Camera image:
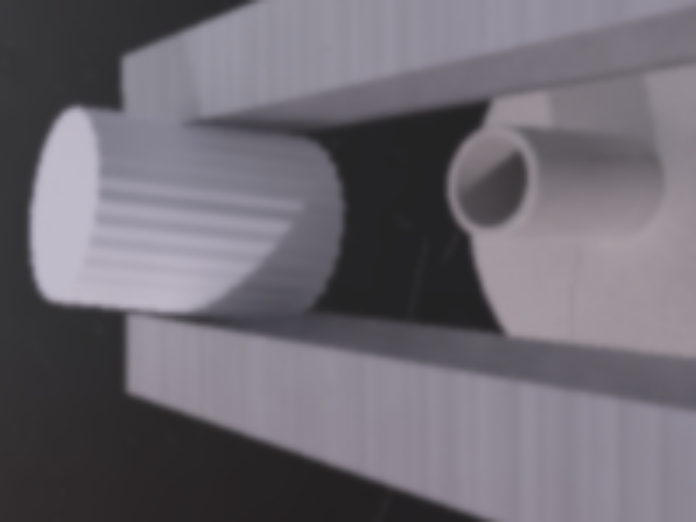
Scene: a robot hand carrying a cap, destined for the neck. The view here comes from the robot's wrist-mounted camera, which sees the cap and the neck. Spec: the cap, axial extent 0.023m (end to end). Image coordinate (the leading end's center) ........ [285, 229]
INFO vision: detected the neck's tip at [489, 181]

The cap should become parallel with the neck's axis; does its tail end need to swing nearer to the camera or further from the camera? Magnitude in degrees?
0.5° nearer

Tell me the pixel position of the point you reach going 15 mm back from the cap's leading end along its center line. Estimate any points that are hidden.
[142, 213]

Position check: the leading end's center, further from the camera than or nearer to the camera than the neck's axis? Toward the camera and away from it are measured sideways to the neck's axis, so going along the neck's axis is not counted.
Nearer

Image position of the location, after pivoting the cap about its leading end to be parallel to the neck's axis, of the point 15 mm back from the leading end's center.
[142, 224]

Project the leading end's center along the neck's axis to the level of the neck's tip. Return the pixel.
[528, 238]

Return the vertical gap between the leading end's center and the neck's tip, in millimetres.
28

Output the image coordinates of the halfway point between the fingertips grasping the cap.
[194, 223]

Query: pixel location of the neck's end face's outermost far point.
[447, 181]

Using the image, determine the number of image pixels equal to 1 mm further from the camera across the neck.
7.1

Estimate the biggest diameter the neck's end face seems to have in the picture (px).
114

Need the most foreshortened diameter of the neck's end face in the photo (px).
88
